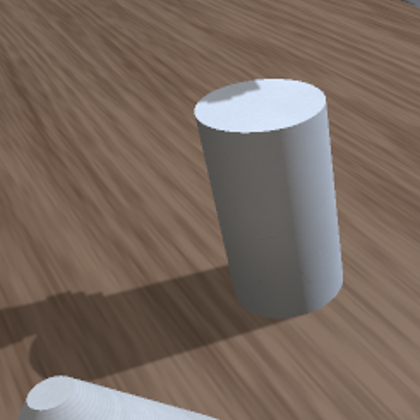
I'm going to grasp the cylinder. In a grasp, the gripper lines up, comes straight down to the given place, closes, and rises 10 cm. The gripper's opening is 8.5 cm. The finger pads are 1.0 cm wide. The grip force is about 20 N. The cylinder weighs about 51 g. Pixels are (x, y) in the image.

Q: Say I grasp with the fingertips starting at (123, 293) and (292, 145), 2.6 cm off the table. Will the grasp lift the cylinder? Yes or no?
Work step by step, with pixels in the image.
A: Way in: clear.
The fingers overlap it by 3.6 cm from their tips.
They meet a corner or a slope.
That's too steep for friction to hold.
Answer: No
